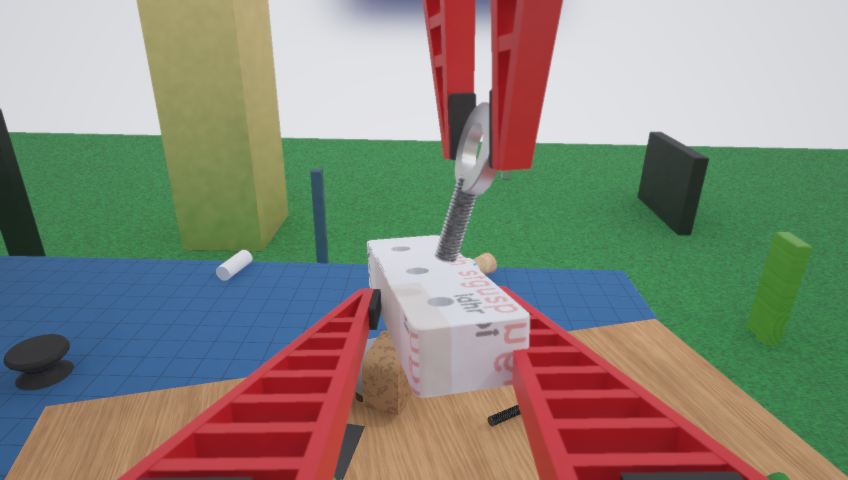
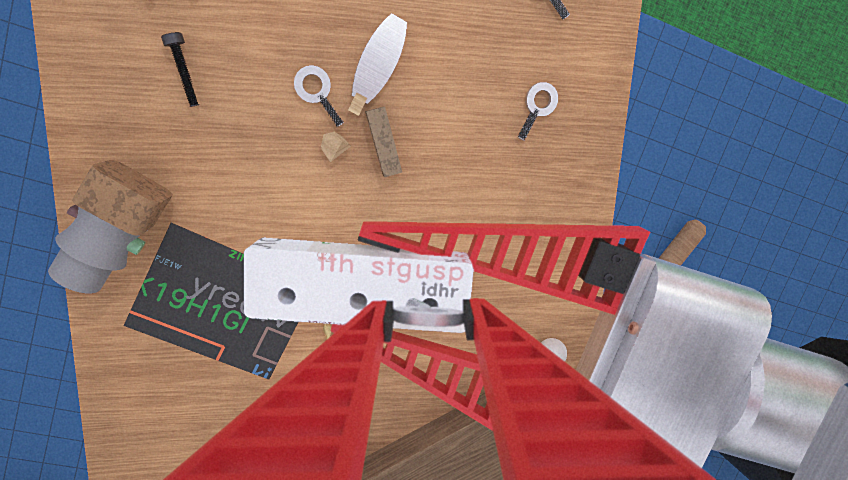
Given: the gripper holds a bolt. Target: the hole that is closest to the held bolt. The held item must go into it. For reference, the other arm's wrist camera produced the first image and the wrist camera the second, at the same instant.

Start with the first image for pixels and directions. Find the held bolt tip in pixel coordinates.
[445, 258]
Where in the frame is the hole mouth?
[440, 301]
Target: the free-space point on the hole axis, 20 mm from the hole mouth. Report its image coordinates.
[439, 221]
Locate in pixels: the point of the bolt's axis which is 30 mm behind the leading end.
[480, 144]
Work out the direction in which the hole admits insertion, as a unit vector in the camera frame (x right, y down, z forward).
[0.02, 0.97, 0.24]
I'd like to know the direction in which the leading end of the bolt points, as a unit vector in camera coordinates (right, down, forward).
[-0.26, 0.91, 0.32]
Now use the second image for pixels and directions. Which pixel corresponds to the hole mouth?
[429, 306]
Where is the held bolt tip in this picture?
[413, 306]
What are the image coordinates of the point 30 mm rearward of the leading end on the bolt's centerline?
[429, 316]
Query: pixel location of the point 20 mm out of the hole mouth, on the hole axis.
[430, 327]
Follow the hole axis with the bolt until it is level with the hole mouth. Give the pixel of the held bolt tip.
[413, 297]
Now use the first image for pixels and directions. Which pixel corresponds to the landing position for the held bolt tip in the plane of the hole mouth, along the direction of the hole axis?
[445, 292]
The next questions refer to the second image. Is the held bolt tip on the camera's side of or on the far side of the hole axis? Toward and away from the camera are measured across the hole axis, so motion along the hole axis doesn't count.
camera's side
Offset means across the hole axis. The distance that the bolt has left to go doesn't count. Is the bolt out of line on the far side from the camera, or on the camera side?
On the camera side, 3.4 mm.
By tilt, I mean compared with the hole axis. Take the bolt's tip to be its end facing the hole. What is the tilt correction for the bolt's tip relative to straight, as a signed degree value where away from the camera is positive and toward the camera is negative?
-15°
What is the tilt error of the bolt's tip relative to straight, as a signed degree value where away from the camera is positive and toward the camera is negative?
+15°
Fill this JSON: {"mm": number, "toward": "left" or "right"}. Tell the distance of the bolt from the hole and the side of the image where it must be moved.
{"mm": 6.0, "toward": "right"}
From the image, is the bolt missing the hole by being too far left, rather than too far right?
Yes
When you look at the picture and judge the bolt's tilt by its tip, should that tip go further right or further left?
The tip should go further right.
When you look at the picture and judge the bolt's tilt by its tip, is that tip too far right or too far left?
The tip is too far left.
